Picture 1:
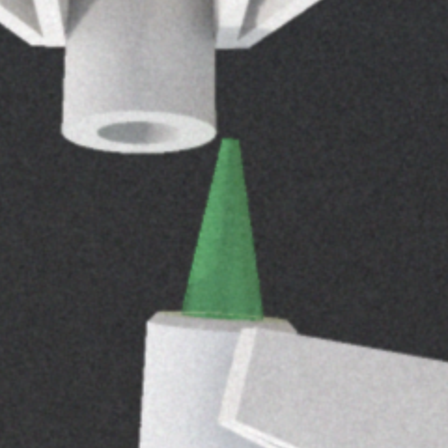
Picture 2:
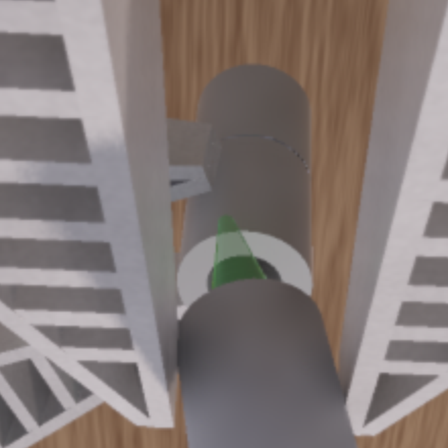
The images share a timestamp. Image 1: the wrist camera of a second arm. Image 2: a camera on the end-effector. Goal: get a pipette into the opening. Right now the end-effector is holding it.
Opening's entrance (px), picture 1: (139, 133)
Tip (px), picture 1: (230, 140)
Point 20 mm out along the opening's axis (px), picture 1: (136, 312)
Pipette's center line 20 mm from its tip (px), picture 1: (222, 317)
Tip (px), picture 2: (226, 221)
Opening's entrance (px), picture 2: (244, 284)
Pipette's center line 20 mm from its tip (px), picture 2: (248, 330)
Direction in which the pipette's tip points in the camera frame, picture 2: [-0.16, -0.71, 0.69]
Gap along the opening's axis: 0.3 mm
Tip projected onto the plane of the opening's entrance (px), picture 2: (226, 219)
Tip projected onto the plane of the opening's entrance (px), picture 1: (230, 137)
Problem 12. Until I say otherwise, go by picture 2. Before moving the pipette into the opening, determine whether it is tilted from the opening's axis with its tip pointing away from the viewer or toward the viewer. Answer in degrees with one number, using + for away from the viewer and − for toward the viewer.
1
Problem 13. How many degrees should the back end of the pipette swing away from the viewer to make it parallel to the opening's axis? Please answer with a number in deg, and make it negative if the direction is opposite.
1
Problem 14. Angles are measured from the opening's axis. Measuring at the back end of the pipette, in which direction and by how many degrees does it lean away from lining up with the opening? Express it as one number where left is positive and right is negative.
-10°
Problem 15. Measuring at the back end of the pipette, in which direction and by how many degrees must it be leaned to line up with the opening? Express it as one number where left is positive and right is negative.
+10°
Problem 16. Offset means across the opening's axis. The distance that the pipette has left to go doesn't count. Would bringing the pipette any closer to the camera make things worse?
Yes
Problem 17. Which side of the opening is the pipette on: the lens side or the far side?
the lens side
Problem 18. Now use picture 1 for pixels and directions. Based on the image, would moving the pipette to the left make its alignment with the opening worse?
No
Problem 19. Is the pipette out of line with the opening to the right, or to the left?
right
